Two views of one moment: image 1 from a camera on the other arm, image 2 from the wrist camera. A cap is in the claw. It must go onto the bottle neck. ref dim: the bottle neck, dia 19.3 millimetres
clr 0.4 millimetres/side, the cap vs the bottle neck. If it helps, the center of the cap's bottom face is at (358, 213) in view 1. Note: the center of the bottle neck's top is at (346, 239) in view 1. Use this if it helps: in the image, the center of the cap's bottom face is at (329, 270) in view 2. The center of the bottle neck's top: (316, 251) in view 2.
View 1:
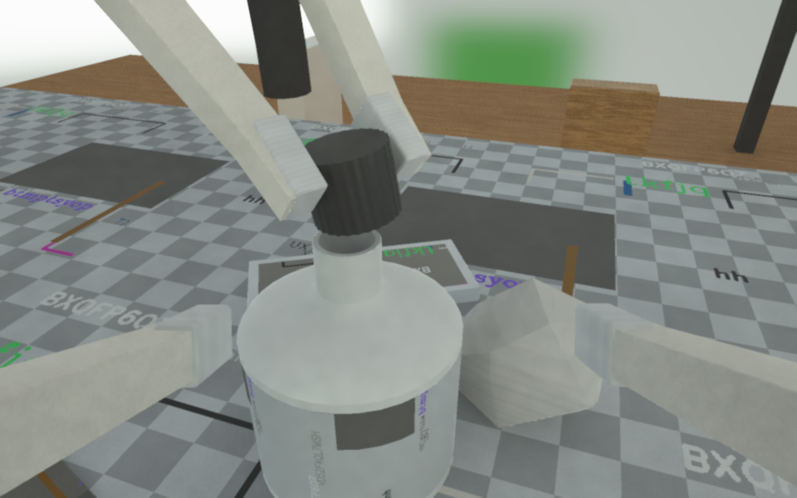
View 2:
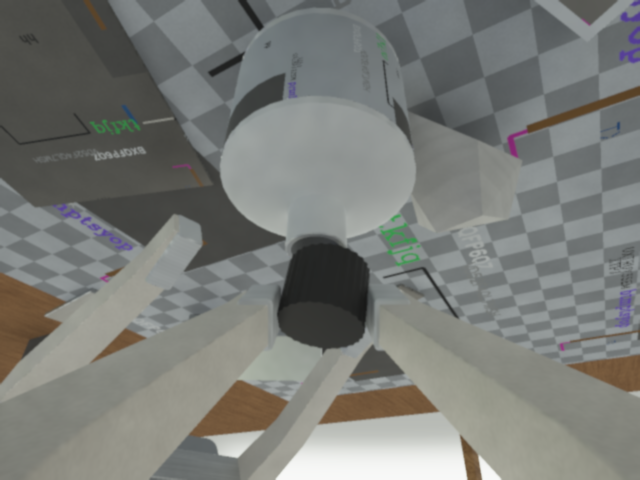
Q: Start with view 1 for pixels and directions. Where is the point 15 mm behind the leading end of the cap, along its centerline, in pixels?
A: (346, 162)
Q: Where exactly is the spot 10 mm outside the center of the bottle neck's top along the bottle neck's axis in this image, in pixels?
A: (345, 206)
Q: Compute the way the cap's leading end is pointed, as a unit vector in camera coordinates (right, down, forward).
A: [0.17, 0.84, 0.51]
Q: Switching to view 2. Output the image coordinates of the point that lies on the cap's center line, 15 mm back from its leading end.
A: (322, 312)
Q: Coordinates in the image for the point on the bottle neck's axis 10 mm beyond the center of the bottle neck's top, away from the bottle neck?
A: (315, 278)
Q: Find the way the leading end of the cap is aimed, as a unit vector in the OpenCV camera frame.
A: [0.15, -0.74, 0.65]
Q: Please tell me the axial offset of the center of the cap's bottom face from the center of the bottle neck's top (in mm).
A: 7 mm
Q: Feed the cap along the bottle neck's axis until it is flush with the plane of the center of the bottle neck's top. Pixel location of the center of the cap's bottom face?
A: (329, 251)
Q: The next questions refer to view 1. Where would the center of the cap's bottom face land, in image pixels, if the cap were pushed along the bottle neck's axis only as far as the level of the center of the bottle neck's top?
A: (359, 234)
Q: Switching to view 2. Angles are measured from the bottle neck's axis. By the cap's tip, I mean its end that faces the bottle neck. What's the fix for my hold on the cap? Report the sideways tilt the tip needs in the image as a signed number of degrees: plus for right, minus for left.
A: -8°
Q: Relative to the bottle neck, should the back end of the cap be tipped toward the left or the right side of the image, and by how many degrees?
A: Toward the right side, 8 degrees
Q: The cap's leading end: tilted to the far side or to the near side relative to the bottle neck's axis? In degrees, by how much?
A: far side, 6 degrees
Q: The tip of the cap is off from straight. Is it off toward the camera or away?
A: away
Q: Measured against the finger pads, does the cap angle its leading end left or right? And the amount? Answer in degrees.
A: right, 8 degrees
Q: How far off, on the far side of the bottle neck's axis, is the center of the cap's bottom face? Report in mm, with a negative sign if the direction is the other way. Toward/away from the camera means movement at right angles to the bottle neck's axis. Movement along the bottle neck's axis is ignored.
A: 0
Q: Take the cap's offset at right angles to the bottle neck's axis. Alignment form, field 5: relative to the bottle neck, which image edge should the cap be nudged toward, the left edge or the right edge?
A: Left edge
